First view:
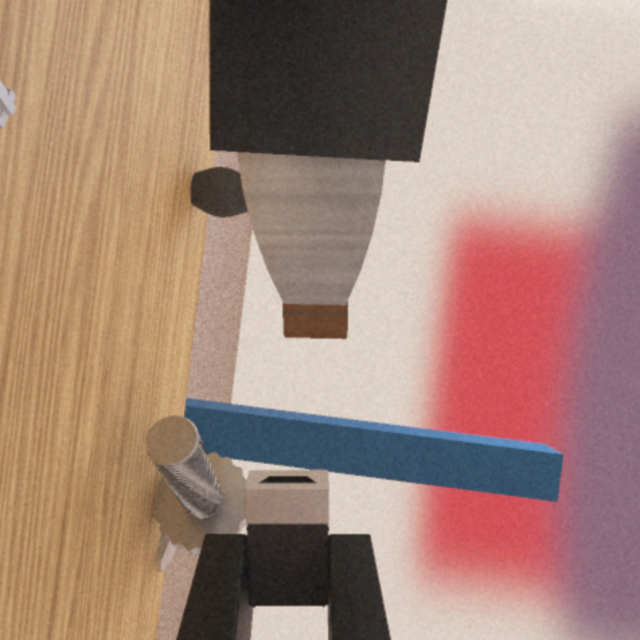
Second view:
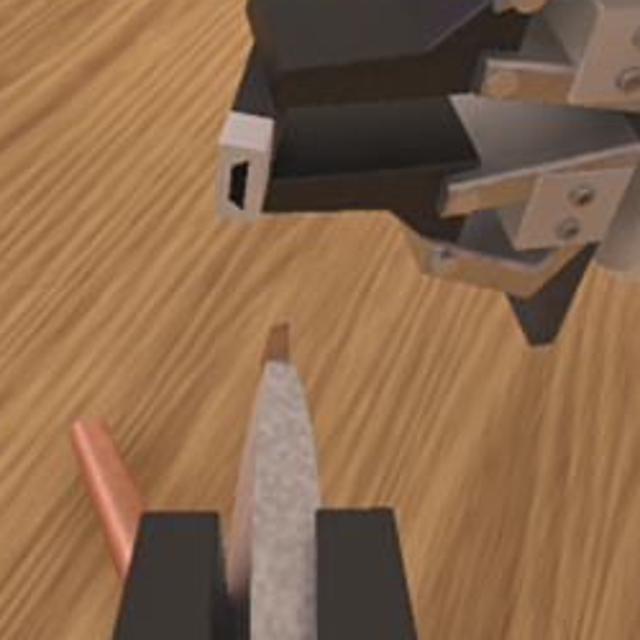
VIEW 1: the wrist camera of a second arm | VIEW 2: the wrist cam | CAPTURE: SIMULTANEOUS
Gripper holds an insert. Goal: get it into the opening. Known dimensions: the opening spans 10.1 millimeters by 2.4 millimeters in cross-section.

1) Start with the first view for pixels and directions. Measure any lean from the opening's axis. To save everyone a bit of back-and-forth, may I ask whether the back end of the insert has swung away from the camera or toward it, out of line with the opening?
Toward
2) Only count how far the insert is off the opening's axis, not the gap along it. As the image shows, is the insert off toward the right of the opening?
Yes
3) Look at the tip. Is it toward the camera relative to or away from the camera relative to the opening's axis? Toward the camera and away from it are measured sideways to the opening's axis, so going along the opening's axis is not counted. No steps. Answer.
toward
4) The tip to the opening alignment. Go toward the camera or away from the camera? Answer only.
away
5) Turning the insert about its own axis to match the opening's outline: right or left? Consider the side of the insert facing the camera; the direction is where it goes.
right
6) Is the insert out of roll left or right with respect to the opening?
left
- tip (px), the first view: (316, 335)
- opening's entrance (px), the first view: (287, 479)
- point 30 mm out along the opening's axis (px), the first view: (285, 309)
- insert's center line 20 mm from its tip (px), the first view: (313, 194)
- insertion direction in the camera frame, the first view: [0.00, 0.97, 0.25]
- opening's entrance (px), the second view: (238, 184)
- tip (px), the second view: (274, 343)
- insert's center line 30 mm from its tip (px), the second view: (269, 609)
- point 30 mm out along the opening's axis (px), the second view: (184, 362)
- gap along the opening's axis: 28.4 mm
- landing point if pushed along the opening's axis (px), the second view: (313, 174)
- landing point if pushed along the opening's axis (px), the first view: (315, 512)
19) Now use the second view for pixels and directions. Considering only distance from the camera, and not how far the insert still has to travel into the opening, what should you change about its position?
Move it farther from the camera
